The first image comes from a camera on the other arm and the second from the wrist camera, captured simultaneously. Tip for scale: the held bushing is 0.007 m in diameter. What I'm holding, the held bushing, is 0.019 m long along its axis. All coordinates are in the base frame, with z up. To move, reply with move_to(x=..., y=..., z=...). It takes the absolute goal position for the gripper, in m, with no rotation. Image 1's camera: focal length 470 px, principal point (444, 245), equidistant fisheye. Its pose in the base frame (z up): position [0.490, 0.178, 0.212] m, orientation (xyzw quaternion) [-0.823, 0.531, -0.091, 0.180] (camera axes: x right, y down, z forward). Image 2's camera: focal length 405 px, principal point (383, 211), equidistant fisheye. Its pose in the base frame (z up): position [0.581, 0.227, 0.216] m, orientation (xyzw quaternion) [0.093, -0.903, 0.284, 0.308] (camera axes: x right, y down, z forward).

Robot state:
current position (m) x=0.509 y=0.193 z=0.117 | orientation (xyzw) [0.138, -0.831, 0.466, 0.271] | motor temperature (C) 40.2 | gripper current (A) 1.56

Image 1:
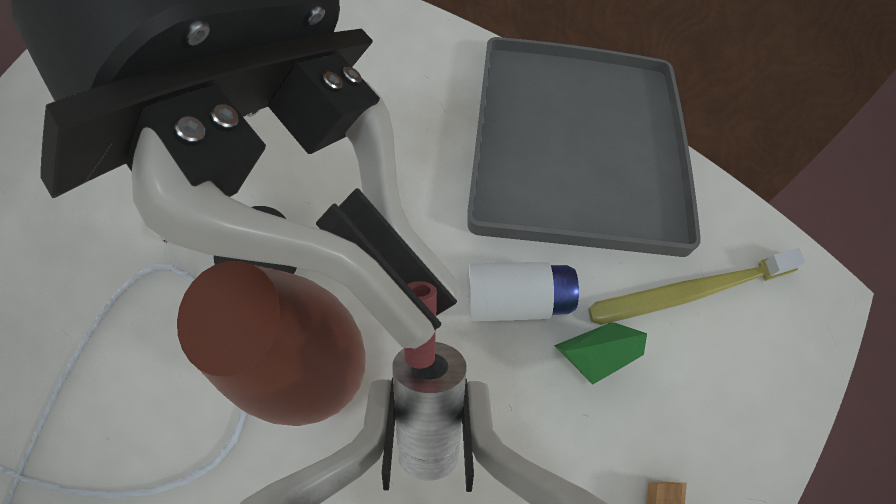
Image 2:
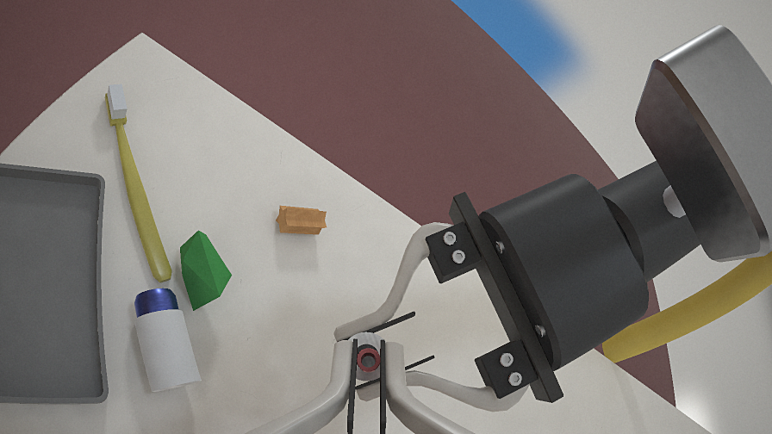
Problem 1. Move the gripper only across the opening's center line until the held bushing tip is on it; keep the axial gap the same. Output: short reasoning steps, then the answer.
Now at x=0.509 y=0.193 z=0.117
Move by x=0.001 y=-0.002 z=0.000
x: 0.509 + 0.001 = 0.510
y: 0.193 - 0.002 = 0.191
z: 0.117 + 0.000 = 0.117
=> move_to(x=0.510, y=0.191, z=0.117)
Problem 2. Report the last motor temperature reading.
40.2 C
